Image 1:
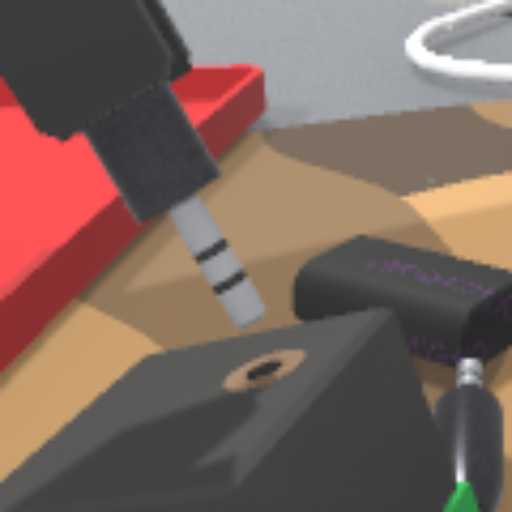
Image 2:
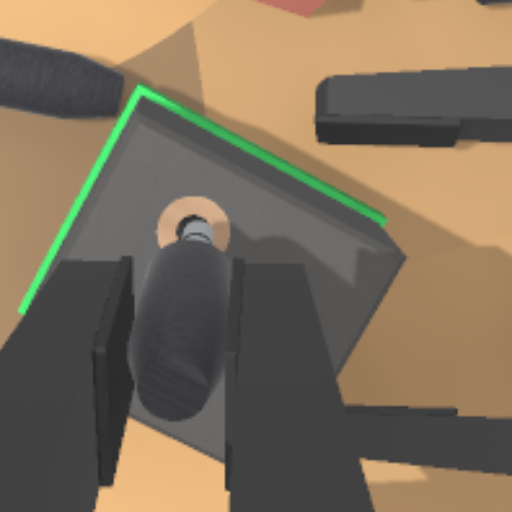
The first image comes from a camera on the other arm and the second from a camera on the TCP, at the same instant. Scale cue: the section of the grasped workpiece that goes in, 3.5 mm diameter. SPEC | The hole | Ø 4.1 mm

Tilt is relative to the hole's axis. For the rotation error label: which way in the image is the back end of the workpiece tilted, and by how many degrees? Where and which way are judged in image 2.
Left, 5°

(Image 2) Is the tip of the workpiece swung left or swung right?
It's swung right.

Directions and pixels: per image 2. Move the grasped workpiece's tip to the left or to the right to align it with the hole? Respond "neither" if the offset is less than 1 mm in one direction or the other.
neither

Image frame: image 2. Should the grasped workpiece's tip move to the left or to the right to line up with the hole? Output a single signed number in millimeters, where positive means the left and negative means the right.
0

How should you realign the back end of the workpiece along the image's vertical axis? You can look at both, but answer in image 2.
Tilt it up

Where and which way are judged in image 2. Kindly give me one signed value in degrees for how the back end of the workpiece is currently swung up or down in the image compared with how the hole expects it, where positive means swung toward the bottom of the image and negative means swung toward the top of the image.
+9°

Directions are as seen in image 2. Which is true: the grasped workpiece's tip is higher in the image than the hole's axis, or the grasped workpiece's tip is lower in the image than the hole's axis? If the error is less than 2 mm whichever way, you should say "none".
none
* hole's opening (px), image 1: [264, 369]
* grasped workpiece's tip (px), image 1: [253, 321]
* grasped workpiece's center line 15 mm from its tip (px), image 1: [175, 190]
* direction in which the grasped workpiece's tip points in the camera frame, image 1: [0.49, 0.81, 0.33]
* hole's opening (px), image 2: [193, 232]
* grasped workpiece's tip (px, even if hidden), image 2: [198, 233]
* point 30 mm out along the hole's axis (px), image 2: [199, 296]
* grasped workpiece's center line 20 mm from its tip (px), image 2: [186, 305]
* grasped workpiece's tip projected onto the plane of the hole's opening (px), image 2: [197, 224]
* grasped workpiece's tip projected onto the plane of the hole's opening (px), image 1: [272, 368]

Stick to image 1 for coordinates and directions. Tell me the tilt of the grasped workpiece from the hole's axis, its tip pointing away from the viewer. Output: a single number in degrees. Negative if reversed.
-6

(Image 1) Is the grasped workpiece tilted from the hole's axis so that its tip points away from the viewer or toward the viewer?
toward

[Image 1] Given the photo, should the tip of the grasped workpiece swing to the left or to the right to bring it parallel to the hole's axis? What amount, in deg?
8° left

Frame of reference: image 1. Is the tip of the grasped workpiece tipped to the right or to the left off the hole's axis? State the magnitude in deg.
8° right

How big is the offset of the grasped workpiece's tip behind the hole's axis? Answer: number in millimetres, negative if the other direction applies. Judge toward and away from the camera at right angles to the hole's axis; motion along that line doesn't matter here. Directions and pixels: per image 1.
-1
